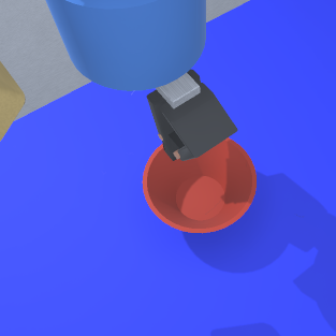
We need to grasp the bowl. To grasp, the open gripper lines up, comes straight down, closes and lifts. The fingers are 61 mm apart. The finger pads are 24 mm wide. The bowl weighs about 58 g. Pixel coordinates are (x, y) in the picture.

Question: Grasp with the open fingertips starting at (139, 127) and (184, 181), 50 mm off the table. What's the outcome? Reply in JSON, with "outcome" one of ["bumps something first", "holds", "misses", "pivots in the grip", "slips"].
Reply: {"outcome": "misses"}
